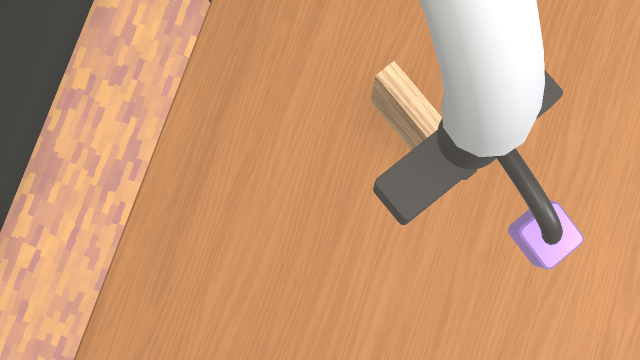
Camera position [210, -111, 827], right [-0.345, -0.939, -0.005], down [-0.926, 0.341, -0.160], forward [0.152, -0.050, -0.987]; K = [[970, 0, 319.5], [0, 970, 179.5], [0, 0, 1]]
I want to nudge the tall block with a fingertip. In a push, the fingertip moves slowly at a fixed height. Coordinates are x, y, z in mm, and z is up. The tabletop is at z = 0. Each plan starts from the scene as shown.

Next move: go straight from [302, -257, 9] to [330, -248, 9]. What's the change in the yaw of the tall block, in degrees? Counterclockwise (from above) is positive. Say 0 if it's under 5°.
0

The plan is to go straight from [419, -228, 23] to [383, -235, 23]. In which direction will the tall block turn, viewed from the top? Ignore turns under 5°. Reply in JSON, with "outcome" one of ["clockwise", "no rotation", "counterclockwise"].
{"outcome": "no rotation"}

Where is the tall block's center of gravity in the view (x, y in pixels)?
[408, 113]

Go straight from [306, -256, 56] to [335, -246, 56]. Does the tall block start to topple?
No.

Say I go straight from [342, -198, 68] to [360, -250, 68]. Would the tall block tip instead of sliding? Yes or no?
Yes

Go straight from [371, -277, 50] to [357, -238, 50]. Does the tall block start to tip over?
Yes
